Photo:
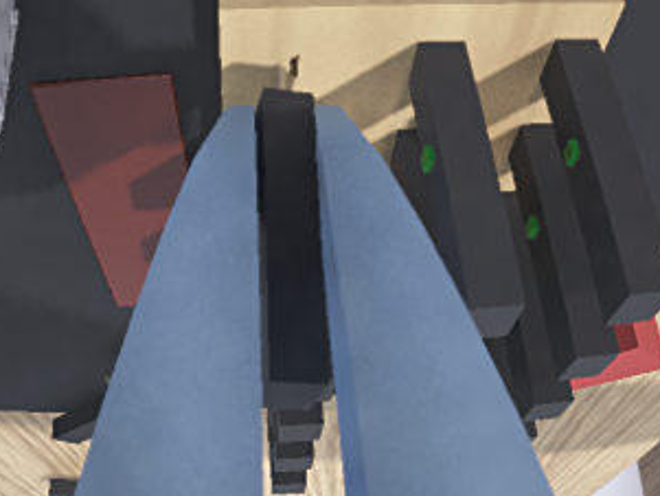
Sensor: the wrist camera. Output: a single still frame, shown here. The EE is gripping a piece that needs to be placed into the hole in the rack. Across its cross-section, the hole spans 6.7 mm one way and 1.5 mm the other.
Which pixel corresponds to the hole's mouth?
(294, 66)

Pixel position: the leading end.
(279, 74)

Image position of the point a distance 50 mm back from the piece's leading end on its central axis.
(288, 353)

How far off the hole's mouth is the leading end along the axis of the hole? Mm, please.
1 mm

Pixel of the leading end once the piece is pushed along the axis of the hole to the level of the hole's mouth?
(279, 69)

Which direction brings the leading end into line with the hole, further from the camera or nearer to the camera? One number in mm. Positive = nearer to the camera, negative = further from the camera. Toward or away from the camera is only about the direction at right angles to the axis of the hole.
1

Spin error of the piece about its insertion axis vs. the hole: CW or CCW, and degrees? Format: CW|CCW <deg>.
CW 11

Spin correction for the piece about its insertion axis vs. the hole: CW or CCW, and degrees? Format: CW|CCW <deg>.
CCW 11

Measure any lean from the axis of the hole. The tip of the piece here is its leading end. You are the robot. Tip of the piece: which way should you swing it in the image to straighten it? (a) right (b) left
b

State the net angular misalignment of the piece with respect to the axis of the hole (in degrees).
2°
